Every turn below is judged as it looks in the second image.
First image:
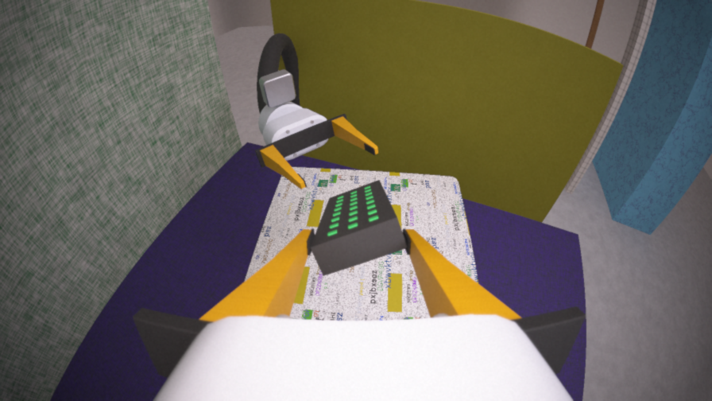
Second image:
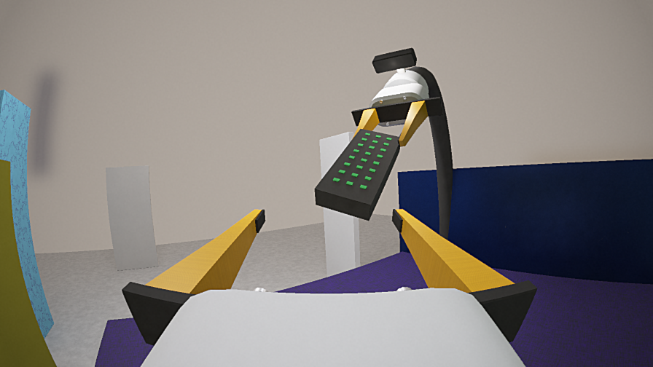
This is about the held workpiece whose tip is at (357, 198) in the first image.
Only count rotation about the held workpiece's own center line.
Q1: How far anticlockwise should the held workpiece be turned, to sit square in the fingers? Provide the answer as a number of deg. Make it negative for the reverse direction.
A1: 20
